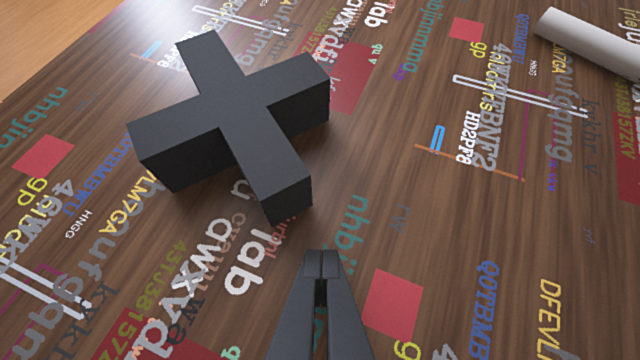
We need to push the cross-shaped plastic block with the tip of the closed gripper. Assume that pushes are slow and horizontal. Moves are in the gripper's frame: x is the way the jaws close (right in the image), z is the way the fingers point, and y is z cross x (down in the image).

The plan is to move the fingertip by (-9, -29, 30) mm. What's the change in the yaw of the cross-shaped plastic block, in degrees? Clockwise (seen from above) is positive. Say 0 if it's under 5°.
-9
